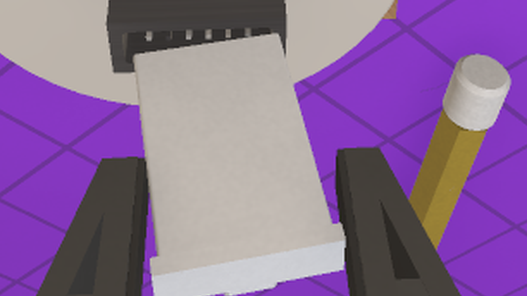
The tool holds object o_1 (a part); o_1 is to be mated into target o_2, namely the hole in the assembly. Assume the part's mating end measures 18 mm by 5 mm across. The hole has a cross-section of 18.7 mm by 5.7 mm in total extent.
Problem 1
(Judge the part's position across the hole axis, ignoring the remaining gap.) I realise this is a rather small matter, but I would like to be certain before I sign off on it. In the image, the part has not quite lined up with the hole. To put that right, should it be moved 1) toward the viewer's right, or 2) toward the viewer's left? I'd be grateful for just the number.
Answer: 2
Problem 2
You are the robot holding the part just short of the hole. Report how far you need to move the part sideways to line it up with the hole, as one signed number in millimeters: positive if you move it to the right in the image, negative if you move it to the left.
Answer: -1 mm
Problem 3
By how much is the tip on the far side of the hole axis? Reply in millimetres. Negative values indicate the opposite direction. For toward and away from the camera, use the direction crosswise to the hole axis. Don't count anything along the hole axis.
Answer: 0
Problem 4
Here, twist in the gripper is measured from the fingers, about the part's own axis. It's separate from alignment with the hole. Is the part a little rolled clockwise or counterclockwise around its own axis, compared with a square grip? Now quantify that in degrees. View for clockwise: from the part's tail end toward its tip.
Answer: 0.0 degrees
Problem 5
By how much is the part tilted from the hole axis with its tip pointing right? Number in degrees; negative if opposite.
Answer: -8.7
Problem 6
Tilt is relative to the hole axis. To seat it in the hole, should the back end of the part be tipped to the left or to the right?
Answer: left
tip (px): (207, 55)
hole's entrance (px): (198, 45)
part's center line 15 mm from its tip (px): (227, 155)
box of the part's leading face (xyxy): [132, 31, 278, 80]
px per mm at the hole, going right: 8.0
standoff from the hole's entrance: 2 mm
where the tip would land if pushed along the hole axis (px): (207, 44)
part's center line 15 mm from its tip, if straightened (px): (206, 157)
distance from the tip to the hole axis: 1 mm
